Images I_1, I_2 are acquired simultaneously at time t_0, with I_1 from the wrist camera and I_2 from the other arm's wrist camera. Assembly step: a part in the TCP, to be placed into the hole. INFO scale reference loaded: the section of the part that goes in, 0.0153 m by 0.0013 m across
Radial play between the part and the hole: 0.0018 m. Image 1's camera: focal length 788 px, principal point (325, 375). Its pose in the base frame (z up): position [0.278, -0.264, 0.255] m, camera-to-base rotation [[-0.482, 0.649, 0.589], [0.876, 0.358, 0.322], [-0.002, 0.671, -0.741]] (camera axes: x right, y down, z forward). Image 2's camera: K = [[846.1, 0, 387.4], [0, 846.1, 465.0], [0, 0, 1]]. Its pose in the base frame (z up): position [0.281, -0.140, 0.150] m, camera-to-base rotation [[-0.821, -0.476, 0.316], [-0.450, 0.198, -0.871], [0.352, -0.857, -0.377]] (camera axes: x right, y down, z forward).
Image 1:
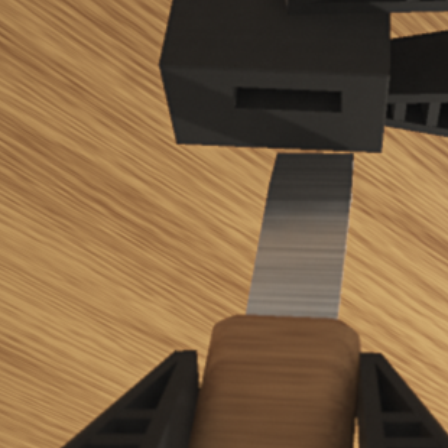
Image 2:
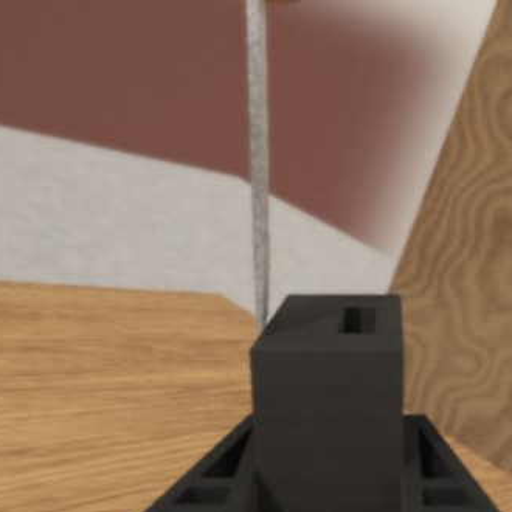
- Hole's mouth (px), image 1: (287, 99)
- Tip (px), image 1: (315, 153)
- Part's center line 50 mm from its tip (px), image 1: (281, 390)
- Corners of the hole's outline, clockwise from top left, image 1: (232, 86), (342, 91), (341, 112), (234, 108)
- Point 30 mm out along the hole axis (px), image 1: (272, 239)
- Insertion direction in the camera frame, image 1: [0.05, -0.89, 0.46]
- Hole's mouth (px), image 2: (358, 319)
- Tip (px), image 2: (263, 322)
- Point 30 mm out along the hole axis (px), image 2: (356, 80)
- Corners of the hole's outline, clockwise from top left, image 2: (344, 307), (376, 307), (374, 333), (336, 333)
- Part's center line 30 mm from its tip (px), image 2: (258, 73)
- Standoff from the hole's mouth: 0 mm
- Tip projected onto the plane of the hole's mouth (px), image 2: (263, 326)
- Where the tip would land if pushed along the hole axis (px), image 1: (315, 152)
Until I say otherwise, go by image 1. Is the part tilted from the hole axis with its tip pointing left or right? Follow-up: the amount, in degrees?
Right, 3°
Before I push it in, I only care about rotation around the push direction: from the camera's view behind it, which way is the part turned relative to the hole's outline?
Counterclockwise
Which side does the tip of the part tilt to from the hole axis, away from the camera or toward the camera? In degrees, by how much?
Away, 1°
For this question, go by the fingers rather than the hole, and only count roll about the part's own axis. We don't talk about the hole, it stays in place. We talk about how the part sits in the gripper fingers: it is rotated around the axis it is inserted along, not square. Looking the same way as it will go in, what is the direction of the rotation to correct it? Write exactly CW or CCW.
CW
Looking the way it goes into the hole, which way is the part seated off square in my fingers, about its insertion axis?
Counterclockwise
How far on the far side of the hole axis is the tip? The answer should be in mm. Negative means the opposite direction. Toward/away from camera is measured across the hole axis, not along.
12
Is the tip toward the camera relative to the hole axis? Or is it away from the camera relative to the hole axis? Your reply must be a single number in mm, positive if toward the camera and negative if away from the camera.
-12
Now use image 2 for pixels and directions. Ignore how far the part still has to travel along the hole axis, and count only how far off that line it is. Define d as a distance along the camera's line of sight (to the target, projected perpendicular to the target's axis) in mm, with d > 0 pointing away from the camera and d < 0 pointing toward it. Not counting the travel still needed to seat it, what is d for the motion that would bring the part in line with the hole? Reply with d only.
4
